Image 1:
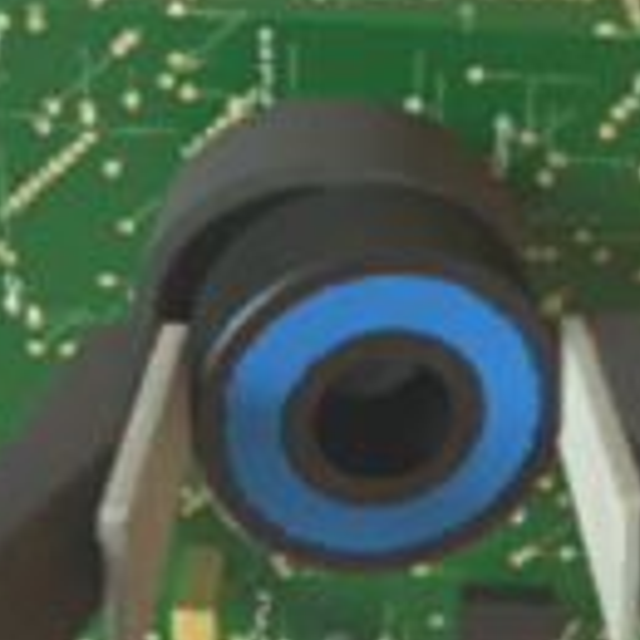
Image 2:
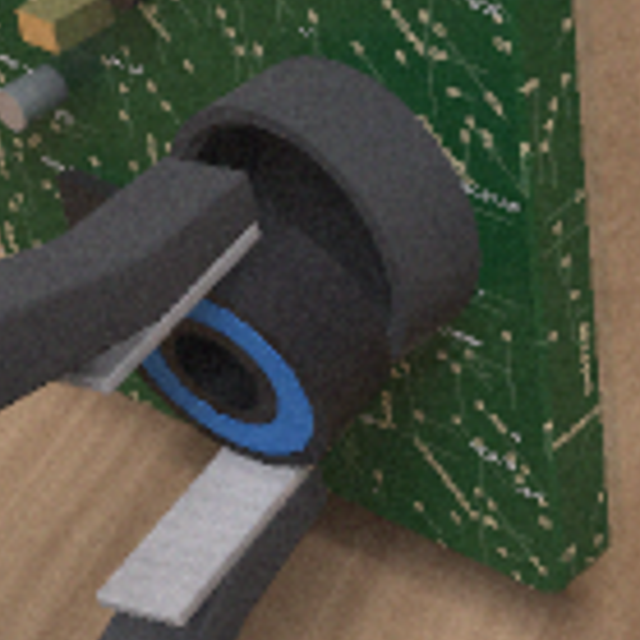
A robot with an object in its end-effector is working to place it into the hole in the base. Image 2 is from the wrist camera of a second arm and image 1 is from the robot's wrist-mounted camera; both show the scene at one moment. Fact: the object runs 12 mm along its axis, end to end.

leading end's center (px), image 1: [364, 339]
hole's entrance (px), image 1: [331, 337]
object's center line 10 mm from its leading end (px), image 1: [381, 407]
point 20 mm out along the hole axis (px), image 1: [314, 495]
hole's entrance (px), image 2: [284, 248]
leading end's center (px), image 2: [281, 301]
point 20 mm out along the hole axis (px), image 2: [154, 338]
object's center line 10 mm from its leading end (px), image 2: [226, 361]
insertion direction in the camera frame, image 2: [0.54, -0.53, 0.65]
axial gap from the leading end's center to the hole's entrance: 5 mm
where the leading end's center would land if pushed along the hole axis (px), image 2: [311, 280]
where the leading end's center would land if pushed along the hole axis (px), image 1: [366, 306]

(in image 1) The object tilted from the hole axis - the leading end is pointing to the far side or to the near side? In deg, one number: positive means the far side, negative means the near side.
5

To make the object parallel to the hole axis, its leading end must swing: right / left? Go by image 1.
right

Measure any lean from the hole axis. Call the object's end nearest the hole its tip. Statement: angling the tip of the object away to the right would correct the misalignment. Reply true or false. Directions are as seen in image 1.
true

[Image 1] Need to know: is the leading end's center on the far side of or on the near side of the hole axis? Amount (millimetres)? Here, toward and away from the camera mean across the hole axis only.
near side, 4 mm

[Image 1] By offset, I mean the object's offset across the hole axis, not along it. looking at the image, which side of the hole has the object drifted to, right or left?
right

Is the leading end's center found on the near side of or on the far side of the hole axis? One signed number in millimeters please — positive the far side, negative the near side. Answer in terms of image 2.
0

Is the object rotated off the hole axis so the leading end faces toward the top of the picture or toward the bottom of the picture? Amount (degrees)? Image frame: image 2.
up, 11 degrees
